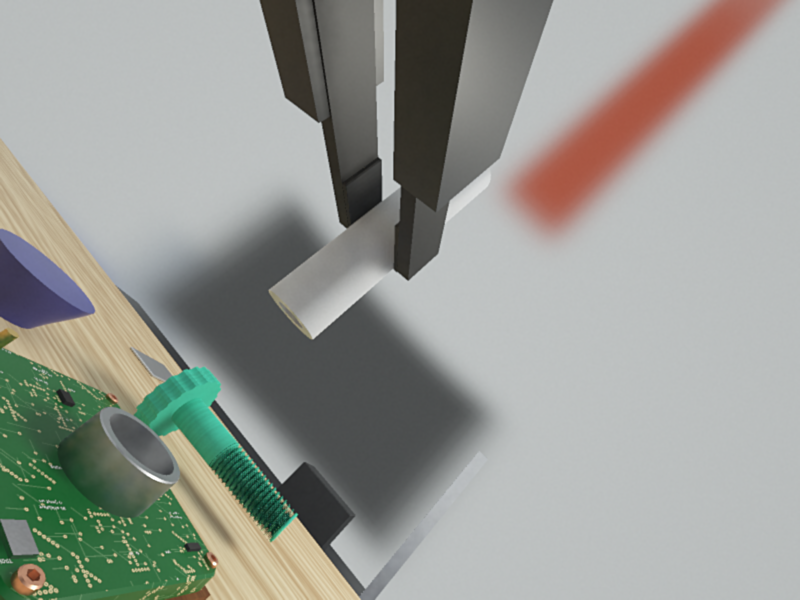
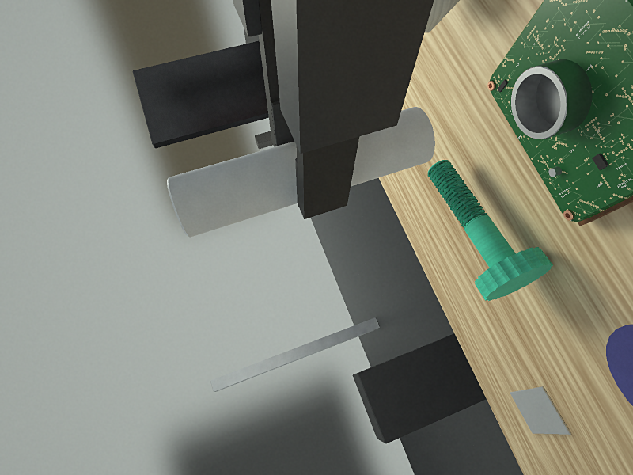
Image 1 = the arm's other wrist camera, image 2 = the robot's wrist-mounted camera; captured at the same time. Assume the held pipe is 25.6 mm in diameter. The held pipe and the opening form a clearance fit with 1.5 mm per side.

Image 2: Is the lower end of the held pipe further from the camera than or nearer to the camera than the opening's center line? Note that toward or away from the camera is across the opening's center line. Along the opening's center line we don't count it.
Nearer
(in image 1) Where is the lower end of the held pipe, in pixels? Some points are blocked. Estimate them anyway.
(290, 315)
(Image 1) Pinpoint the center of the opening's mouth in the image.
(143, 443)
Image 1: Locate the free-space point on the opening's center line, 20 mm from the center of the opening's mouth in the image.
(193, 402)
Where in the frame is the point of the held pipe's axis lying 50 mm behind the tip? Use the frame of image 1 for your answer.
(380, 240)
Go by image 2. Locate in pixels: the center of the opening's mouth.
(536, 104)
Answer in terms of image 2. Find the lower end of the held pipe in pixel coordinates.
(419, 135)
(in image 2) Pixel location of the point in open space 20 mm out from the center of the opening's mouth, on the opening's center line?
(501, 114)
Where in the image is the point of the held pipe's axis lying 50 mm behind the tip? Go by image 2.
(317, 166)
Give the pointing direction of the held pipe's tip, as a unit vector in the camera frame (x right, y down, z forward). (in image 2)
[0.93, -0.31, 0.17]
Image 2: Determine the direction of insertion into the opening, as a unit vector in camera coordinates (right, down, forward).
[0.93, -0.31, 0.17]
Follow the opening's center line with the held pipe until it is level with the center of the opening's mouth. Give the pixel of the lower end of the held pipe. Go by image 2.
(540, 98)
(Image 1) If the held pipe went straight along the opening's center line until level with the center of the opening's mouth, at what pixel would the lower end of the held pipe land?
(137, 442)
